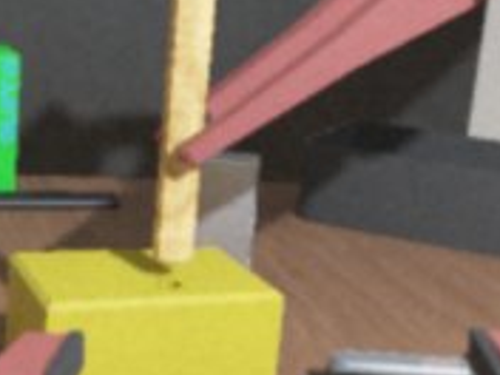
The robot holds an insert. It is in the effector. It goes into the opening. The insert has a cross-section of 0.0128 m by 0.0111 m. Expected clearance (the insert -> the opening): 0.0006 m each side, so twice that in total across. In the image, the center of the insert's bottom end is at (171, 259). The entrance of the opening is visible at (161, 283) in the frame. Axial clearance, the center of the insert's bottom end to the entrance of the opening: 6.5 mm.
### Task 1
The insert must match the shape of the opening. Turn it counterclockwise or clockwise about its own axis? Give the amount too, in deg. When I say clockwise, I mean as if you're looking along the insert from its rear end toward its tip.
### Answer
Can't tell exactly from this view: somewhere between 27° clockwise and 8° counterclockwise. I'd look again from closer, or from another side.
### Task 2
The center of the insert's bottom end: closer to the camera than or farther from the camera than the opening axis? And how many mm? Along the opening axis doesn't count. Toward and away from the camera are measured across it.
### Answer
Unclear from this view: probably between 0.0 mm and 13.0 mm farther. I'd look again from closer, or from another side.
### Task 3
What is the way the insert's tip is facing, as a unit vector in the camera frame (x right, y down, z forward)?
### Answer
[-0.10, 0.96, 0.25]
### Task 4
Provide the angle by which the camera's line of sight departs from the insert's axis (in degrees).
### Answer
73
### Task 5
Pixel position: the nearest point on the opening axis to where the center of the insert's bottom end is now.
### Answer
(163, 264)
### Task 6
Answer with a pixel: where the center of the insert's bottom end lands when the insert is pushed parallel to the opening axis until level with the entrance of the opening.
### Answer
(170, 277)
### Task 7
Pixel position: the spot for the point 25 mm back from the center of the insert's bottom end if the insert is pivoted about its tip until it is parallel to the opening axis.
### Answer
(177, 184)
